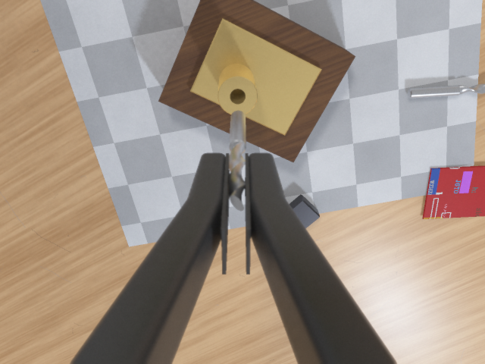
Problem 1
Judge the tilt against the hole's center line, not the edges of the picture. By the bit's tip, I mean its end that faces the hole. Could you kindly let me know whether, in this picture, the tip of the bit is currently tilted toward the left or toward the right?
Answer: The tip is tilted toward the right.
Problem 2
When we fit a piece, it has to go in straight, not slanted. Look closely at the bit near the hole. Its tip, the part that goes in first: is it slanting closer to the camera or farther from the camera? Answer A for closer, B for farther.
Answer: A
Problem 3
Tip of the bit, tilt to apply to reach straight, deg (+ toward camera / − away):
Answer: -4°
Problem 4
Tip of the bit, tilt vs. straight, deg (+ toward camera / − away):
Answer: 4°
